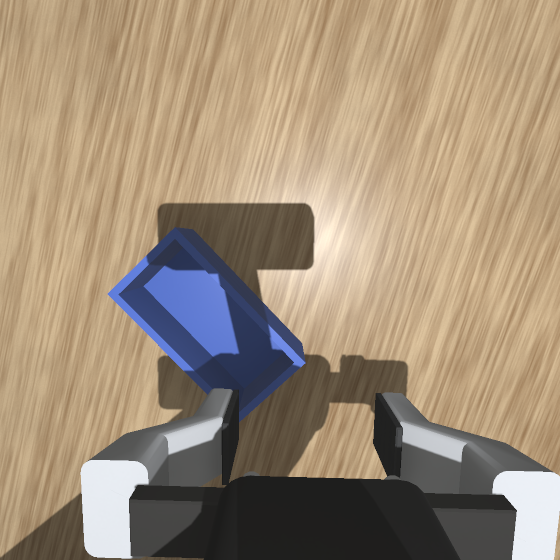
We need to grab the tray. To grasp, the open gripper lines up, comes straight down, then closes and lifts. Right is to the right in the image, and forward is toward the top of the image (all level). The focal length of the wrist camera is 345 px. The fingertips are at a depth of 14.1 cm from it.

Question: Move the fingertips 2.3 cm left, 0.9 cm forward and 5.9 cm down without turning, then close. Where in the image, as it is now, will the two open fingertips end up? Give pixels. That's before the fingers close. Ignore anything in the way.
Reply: (212, 348) and (307, 350)

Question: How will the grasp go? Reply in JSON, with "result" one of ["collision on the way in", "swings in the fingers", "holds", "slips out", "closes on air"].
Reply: {"result": "collision on the way in"}
